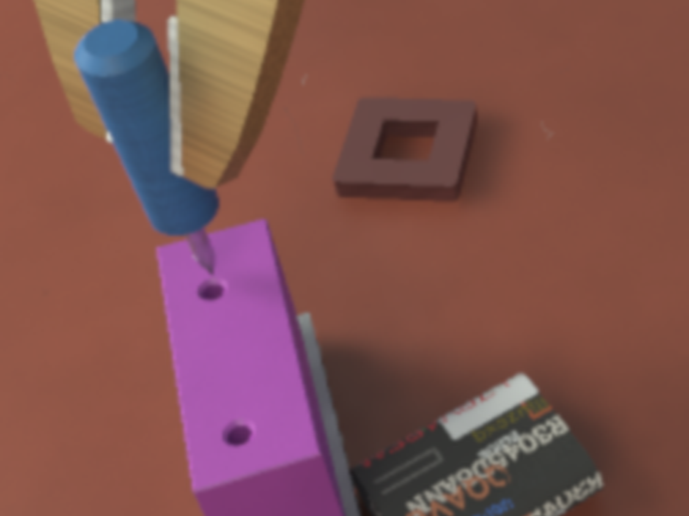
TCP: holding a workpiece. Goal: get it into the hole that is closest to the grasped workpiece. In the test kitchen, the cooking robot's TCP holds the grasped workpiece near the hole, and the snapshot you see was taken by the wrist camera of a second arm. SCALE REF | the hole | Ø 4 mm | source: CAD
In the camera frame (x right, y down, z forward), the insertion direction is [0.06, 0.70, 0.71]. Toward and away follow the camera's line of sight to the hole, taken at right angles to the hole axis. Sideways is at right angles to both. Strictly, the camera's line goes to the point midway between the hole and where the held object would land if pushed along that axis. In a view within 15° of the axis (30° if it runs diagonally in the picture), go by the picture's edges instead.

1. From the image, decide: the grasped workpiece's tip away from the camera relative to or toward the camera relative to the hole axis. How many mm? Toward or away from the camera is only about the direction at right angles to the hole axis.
away, 2.2 mm
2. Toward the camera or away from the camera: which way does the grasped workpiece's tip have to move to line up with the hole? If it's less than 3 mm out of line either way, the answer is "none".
none
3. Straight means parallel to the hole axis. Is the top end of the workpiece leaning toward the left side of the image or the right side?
Left side
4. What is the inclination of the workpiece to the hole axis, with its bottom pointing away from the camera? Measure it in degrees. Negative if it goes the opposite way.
+4
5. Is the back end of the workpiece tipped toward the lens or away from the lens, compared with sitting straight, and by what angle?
Toward the lens, 4°
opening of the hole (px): (212, 289)
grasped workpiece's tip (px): (213, 274)
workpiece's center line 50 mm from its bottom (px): (127, 77)
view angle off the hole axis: 44 degrees
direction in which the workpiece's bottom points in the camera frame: [0.06, 0.65, 0.76]
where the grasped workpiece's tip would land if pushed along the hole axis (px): (214, 279)
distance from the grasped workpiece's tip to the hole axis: 2.4 mm
